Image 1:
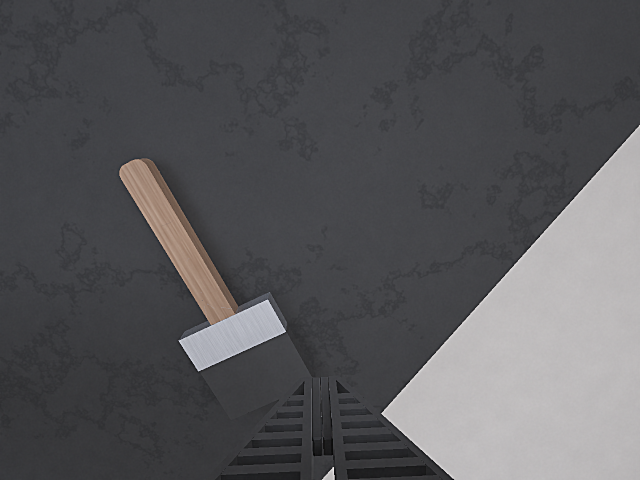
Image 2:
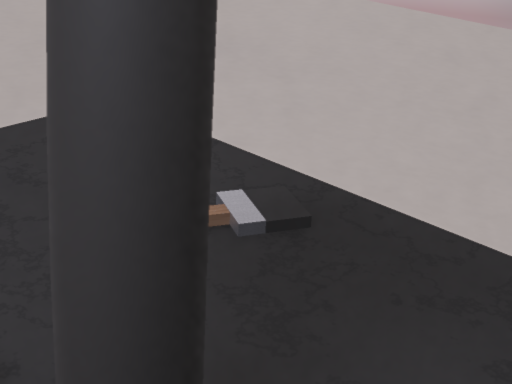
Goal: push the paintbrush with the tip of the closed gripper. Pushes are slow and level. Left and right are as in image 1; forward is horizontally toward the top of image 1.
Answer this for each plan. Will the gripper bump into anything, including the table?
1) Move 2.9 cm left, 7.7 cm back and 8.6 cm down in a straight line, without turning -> No.
